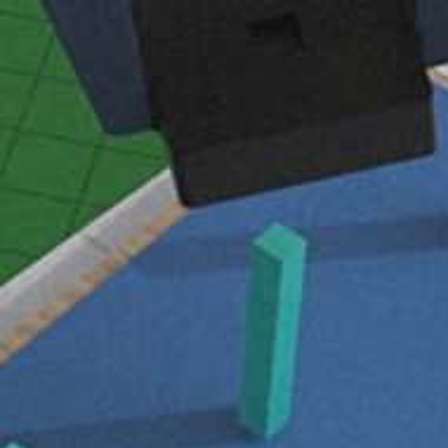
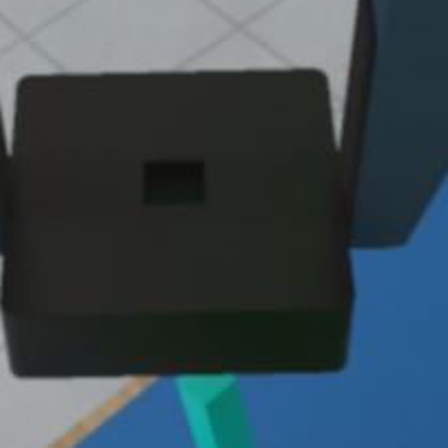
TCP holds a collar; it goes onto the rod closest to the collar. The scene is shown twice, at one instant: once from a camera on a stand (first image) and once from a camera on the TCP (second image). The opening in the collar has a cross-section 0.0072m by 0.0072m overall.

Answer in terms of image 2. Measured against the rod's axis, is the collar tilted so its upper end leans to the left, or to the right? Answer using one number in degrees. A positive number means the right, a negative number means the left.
10
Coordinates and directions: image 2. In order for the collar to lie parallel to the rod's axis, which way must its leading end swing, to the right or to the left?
right
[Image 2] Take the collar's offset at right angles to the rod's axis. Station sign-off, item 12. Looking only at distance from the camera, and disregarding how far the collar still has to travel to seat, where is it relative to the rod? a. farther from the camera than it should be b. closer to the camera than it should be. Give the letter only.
b
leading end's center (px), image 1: (282, 91)
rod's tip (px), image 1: (279, 241)
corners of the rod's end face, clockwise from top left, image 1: (252, 242), (276, 222), (306, 240), (282, 260)
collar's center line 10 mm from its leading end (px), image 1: (276, 43)
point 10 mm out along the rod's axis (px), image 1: (283, 195)
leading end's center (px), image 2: (175, 250)
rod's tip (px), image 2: (206, 379)
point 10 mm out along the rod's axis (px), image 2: (194, 337)
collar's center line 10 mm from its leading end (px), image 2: (174, 193)
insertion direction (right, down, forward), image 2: [0.18, 0.61, 0.77]
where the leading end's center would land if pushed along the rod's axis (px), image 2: (215, 388)
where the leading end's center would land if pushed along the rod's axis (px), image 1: (270, 235)
